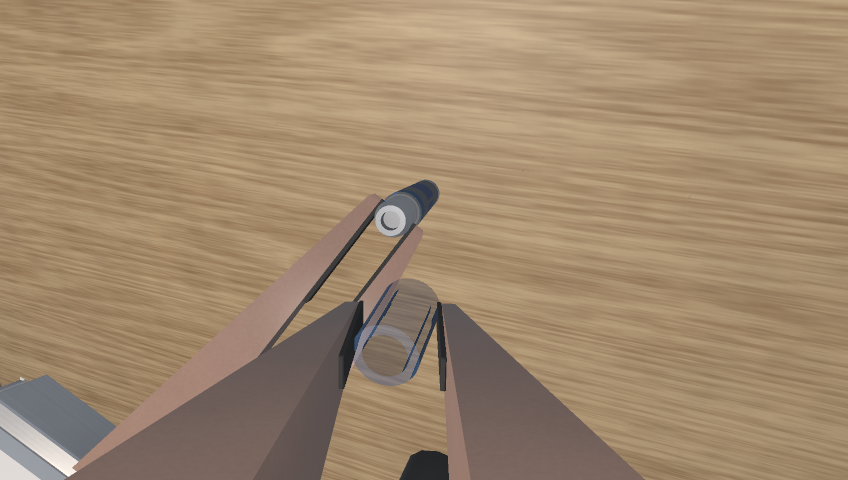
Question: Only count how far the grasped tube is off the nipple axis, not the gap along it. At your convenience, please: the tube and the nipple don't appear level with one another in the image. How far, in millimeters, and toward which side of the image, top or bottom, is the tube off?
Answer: Toward the bottom, 23.1 mm
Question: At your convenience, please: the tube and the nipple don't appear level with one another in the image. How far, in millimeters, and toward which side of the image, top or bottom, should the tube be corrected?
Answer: Toward the top, 23.1 mm
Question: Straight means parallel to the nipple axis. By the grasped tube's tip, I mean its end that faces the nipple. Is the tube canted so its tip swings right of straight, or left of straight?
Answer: Right
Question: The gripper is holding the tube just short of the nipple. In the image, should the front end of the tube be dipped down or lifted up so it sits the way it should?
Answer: down
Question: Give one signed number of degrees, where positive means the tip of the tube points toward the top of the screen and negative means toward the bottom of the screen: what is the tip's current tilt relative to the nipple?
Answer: 12
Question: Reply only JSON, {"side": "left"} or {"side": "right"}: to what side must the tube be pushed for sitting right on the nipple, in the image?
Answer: {"side": "left"}
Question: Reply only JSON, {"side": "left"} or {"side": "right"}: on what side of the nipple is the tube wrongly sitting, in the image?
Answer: {"side": "right"}
